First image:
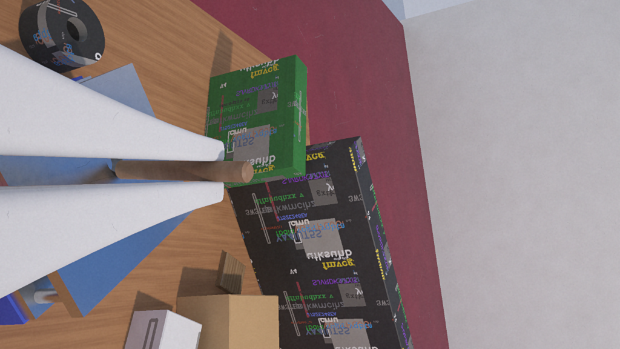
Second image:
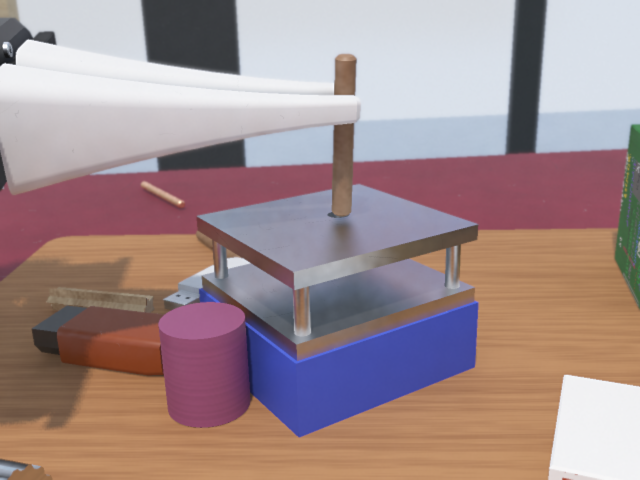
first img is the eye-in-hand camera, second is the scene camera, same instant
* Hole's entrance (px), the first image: (114, 161)
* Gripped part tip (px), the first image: (120, 169)
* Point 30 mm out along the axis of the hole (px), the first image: (180, 147)
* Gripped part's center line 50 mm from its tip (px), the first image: (237, 171)
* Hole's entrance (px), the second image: (338, 214)
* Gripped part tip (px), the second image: (341, 213)
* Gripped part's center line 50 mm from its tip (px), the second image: (345, 70)
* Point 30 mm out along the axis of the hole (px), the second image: (336, 129)
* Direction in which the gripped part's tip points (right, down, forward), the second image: [-0.01, 0.88, 0.48]
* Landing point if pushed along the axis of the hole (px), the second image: (341, 217)
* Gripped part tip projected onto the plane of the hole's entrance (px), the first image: (117, 170)
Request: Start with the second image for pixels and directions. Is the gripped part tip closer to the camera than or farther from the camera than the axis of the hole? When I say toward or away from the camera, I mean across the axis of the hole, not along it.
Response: Closer
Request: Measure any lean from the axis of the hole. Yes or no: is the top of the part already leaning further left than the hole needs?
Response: no
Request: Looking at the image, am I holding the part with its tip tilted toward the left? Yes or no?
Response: Yes
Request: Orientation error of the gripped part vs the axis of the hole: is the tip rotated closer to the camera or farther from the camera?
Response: Farther
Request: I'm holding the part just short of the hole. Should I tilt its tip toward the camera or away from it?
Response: Toward the camera.
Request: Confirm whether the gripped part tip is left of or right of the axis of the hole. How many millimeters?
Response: Right, 1.1 mm
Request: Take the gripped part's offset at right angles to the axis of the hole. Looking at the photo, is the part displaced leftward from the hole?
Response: No
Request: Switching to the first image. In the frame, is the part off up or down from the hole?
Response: down
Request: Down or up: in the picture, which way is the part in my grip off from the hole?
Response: down
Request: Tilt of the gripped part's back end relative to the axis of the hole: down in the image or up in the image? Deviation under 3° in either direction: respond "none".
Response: Down
